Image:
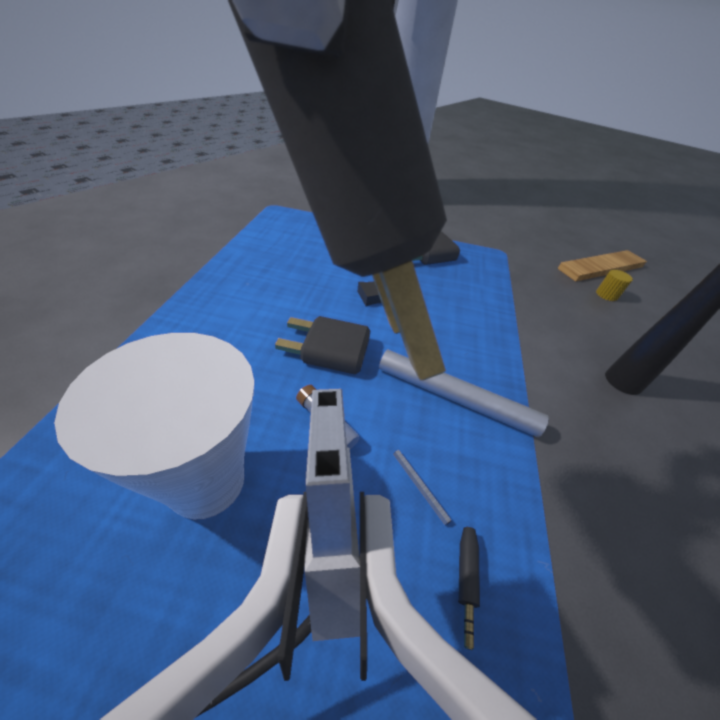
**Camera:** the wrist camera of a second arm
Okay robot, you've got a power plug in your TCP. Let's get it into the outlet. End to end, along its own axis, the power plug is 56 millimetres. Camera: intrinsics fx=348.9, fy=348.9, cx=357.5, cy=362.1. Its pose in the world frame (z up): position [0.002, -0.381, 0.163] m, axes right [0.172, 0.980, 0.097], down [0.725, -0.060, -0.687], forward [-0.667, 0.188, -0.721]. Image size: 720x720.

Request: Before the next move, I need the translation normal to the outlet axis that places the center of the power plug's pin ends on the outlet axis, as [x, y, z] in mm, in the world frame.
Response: [-3.6, -15.9, -2.0]

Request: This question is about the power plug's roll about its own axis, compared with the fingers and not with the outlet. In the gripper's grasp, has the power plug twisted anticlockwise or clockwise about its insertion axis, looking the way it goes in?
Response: Anticlockwise

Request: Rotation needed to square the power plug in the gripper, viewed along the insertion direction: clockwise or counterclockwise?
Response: Clockwise
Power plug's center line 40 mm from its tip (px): (326, 92)
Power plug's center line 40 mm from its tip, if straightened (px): (430, 66)

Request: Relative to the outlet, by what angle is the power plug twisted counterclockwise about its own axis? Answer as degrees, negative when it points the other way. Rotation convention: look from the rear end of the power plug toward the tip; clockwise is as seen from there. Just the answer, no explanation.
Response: 0

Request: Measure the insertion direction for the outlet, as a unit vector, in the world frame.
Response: [0.37, 0.03, -0.93]
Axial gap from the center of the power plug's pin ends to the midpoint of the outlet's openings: 18.4 mm

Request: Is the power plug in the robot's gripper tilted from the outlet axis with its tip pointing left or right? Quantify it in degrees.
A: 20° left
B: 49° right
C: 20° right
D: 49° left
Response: C

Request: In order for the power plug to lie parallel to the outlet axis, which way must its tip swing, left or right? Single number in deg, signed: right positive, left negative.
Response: -20
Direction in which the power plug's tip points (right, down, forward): [0.36, 0.85, 0.39]
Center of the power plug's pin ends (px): (412, 345)

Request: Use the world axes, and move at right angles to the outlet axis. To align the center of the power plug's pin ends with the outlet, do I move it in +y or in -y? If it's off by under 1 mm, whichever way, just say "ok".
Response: -y
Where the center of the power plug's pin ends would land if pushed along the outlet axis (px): (407, 428)

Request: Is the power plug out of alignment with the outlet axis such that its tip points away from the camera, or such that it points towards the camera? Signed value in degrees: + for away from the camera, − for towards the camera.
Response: 0

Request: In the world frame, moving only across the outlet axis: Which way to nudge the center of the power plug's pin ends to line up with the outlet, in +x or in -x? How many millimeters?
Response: -x, 3.6 mm
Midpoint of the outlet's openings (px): (327, 426)
